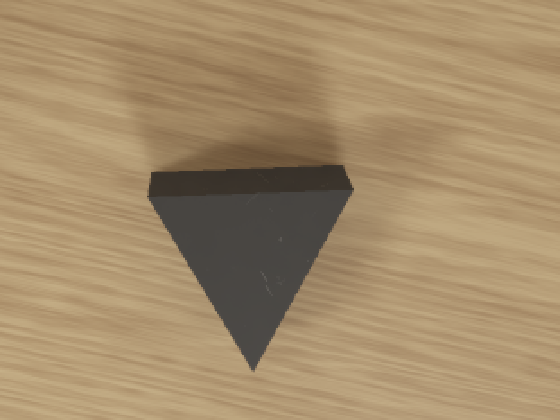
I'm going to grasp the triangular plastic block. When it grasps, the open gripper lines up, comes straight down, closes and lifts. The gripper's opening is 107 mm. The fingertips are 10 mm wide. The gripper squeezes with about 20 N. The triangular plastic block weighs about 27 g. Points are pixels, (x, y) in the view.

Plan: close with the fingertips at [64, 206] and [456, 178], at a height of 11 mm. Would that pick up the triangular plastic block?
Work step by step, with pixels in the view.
Way in: clear.
The fingers overlap it by 9 mm from their tips.
Width at the pads: 53 mm
Once gripped, the pads press on it head-on.
Weight: about 27 g
Center of mass: [249, 241], 16 mm horizontally from the middle of where it's gripped
The pads can hold that.
Answer: Yes
